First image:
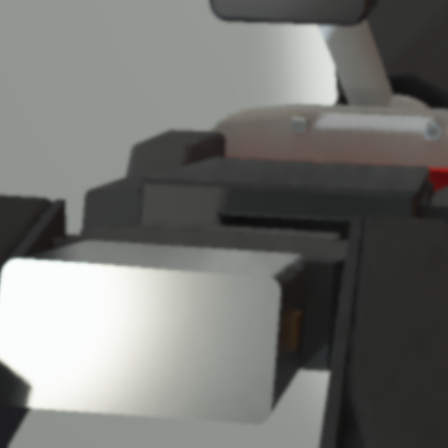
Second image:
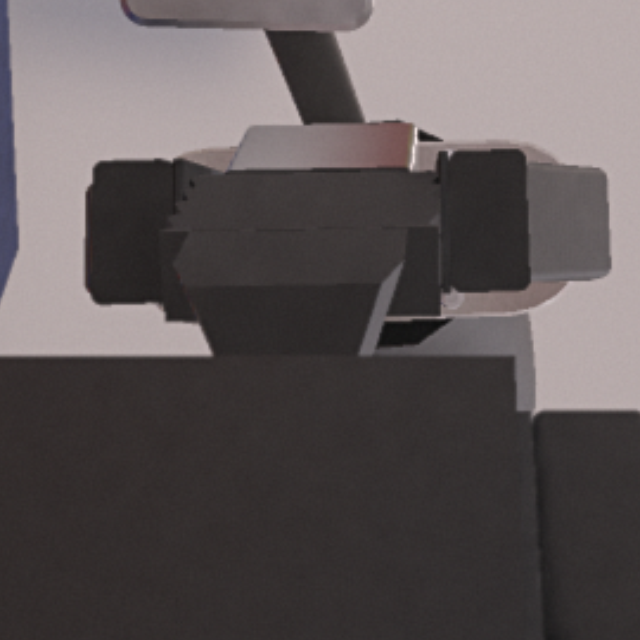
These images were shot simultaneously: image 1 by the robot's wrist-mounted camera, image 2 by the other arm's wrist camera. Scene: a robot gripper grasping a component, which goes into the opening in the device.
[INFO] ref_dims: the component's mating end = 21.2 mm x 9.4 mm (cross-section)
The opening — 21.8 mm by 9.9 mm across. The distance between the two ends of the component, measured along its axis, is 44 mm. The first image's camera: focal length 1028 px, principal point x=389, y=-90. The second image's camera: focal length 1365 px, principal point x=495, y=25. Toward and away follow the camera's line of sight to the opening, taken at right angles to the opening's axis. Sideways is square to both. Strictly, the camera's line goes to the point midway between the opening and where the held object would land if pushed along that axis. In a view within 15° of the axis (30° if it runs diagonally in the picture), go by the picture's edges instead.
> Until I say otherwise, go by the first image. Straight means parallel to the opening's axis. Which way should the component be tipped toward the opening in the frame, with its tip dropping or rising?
rising
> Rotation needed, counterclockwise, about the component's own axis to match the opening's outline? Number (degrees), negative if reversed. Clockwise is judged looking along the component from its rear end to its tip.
+1
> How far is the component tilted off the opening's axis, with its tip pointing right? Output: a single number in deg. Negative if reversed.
-1
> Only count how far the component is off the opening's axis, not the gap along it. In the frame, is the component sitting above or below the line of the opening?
Above
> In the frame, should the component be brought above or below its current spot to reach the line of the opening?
Below
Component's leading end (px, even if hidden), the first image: x=248, y=268
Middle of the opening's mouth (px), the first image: x=297, y=256
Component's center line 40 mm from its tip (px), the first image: x=149, y=331
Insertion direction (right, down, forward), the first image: [0.08, 0.17, 0.98]
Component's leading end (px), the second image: x=286, y=324
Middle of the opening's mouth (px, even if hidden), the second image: x=215, y=466
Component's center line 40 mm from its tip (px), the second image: x=330, y=173
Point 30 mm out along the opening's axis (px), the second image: x=277, y=310
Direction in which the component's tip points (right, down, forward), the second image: [0.02, 0.24, -0.97]
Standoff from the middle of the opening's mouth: 21.9 mm
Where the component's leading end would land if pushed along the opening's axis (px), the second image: x=242, y=442
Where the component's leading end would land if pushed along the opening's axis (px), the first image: x=282, y=240
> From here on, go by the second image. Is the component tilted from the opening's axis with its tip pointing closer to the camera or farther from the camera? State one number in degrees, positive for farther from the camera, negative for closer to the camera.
+2
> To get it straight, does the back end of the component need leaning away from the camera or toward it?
Away from the camera
